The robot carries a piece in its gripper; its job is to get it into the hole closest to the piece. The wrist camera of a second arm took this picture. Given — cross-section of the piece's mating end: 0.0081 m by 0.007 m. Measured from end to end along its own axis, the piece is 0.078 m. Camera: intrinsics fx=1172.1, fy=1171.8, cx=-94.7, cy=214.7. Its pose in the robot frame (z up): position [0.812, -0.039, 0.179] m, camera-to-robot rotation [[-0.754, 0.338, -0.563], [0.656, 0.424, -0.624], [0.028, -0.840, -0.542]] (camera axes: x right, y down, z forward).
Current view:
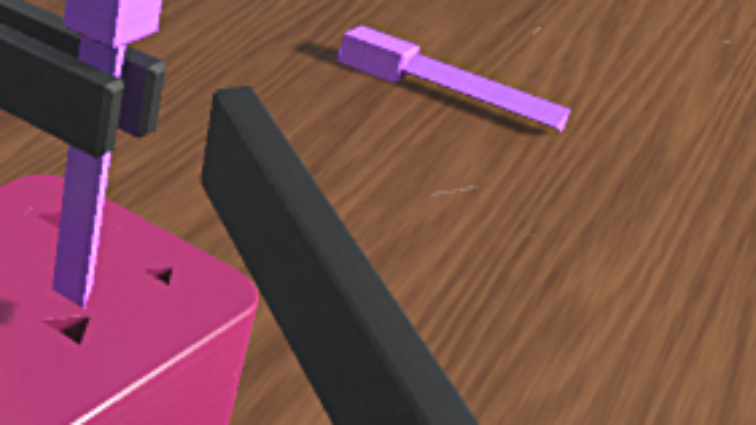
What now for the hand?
It's lined up and straight, so slide it straight in.
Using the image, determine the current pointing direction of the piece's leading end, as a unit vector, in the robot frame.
[0.00, 0.00, -1.00]
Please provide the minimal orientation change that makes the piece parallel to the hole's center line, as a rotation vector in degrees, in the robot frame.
[0, 0, 0]
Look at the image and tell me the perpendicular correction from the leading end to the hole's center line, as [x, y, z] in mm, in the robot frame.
[0.0, -0.2, 0.0]
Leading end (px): (75, 294)
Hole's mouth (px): (70, 326)
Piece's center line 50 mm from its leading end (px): (106, 54)
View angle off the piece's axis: 54 degrees
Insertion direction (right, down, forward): [-0.03, 0.84, 0.54]
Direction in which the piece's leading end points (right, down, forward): [-0.03, 0.84, 0.54]
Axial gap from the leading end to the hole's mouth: 8 mm
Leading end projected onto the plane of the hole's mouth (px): (71, 327)
